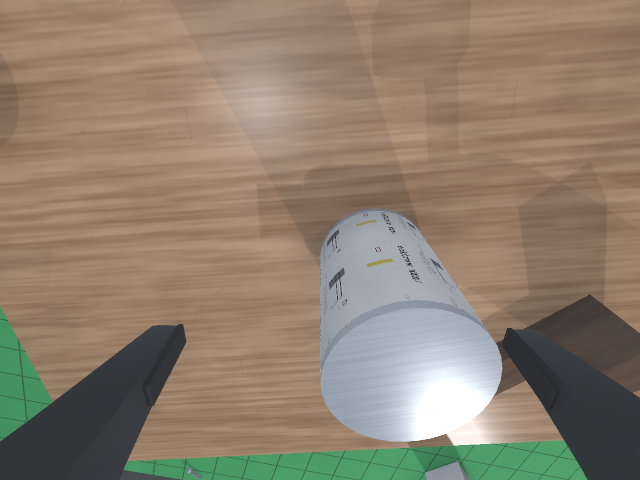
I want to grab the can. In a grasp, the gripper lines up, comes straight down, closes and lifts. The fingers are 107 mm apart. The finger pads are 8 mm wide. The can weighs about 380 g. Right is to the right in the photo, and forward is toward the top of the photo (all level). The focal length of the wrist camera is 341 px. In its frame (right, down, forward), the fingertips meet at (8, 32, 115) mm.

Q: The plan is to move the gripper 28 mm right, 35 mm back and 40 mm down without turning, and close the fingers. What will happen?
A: It's held firmly, and lifts cleanly.
